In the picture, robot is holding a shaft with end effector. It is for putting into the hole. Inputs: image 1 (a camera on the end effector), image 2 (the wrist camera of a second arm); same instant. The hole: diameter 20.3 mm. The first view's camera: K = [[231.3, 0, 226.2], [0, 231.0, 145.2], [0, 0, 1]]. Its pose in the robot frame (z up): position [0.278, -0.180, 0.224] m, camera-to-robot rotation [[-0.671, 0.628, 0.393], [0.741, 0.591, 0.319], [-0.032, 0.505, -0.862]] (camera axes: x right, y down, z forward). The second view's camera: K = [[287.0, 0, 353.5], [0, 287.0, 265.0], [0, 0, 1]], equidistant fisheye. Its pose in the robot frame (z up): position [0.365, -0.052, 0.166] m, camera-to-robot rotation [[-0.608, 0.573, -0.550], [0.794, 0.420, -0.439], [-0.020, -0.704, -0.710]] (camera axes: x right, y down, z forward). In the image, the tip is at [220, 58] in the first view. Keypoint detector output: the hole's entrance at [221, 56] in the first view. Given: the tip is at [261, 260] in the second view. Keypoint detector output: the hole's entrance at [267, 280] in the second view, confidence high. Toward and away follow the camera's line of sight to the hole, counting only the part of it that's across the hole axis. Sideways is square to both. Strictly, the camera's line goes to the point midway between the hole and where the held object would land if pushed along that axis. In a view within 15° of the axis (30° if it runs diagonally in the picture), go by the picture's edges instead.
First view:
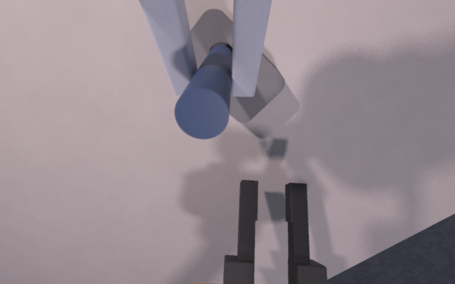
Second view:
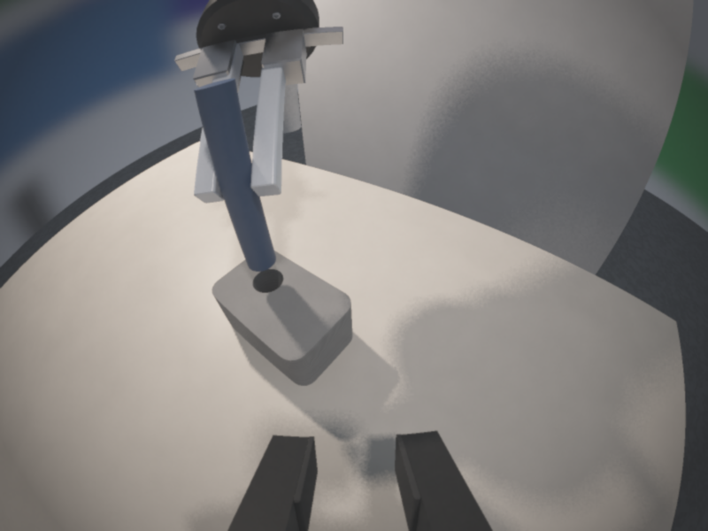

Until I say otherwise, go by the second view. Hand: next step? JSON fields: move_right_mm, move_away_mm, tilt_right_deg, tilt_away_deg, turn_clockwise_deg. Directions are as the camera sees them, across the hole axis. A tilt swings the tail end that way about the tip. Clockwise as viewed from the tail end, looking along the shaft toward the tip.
{"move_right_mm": -0.4, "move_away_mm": -0.8, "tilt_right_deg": 0, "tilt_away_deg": 0, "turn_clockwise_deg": 0}
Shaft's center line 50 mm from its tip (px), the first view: [214, 76]
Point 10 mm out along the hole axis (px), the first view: [221, 58]
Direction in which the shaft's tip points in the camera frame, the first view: [0.04, -0.51, 0.86]
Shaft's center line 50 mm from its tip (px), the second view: [238, 186]
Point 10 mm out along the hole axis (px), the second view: [264, 269]
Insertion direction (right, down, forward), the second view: [0.02, 0.70, 0.71]
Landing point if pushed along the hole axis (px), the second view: [268, 279]
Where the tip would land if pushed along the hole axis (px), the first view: [221, 55]
